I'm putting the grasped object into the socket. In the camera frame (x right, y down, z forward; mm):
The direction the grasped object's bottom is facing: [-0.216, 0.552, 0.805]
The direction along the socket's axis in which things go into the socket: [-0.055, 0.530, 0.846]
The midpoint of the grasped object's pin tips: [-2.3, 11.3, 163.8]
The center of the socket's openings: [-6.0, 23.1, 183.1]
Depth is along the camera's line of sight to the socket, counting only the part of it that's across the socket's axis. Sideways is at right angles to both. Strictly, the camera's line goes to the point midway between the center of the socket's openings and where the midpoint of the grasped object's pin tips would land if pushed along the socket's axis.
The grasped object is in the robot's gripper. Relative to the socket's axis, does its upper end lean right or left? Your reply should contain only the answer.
Right
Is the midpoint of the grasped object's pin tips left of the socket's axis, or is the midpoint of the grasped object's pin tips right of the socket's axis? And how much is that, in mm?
Right, 2.4 mm
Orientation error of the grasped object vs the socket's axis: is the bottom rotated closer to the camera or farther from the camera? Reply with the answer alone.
Closer
